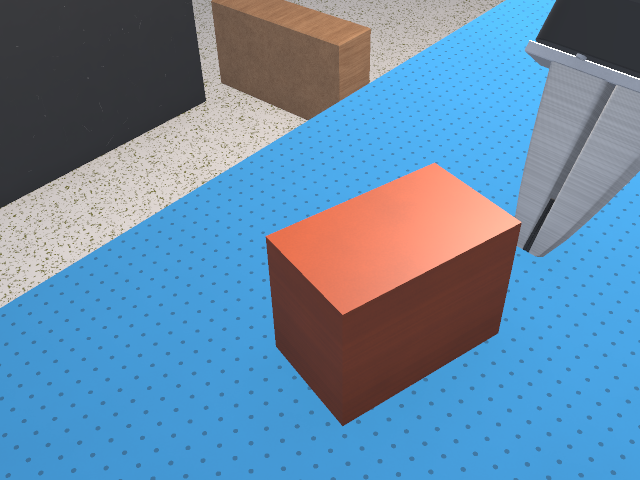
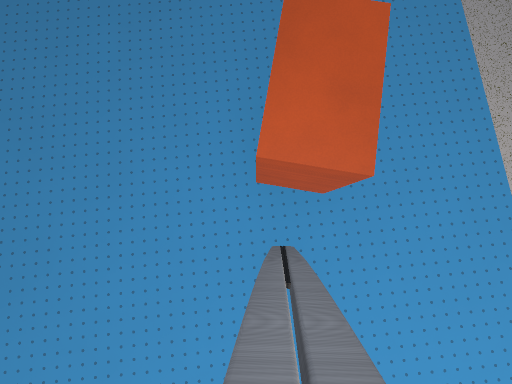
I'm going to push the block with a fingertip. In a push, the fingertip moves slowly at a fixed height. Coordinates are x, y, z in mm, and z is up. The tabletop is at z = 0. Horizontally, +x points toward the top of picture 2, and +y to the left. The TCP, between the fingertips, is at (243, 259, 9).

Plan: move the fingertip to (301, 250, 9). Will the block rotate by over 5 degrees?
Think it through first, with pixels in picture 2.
The push goes from (282, 248) to (293, 166).
In picture 2, it goes mostly up.
The center of mass is at (308, 112). Projected to the push's height, it's at (300, 129).
The push's line passes through the center of mass.
Pushing up, through the center of mass, slides it with almost no turn.
Answer: No

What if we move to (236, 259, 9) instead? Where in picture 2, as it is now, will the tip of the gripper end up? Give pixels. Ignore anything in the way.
(282, 258)

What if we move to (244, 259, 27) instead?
(286, 251)

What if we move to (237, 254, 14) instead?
(291, 258)
